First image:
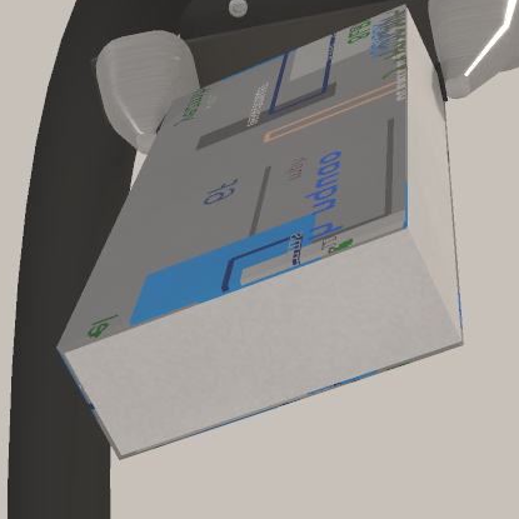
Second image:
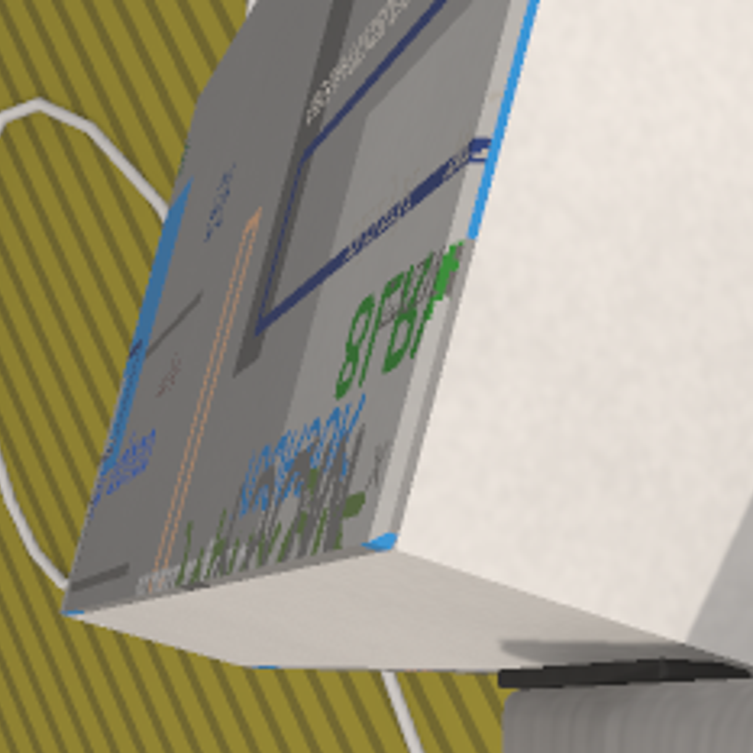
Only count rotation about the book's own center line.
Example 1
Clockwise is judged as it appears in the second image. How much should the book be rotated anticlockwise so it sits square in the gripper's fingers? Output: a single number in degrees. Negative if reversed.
13
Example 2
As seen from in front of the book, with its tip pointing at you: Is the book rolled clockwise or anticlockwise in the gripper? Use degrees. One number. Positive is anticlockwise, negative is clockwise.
13
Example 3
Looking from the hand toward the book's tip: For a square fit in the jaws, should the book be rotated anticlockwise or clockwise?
anticlockwise
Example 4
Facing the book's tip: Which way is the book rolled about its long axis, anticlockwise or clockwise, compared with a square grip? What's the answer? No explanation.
anticlockwise
